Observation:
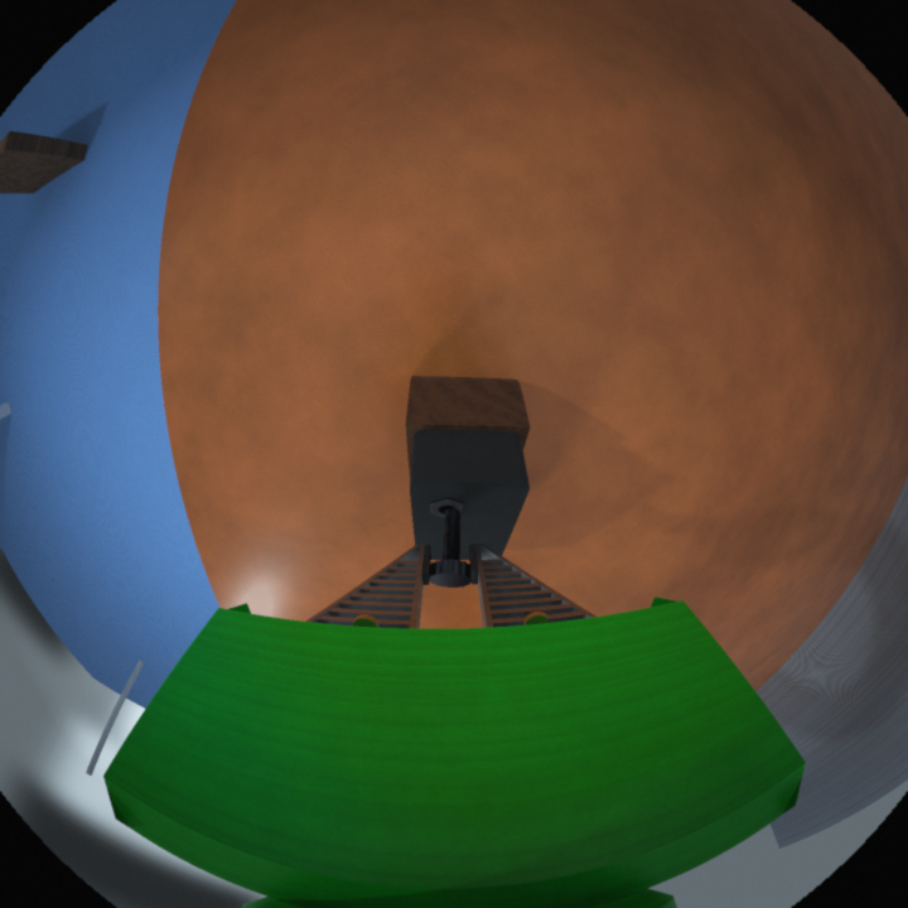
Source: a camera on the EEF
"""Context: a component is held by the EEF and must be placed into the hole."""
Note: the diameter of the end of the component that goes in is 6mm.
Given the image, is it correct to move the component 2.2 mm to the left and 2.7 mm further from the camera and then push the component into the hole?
No. Swing the component's tail end 3° to the right, pivoting on its tip. Then make that move, and guide it straight in.
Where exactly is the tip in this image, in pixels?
(453, 512)
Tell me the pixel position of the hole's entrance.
(447, 509)
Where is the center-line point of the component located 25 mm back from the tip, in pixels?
(450, 576)
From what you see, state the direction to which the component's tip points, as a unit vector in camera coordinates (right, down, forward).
[0.03, -0.76, 0.65]
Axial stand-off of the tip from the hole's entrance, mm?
2.6 mm
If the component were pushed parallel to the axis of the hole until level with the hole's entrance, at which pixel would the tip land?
(453, 506)
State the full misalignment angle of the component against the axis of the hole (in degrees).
3°
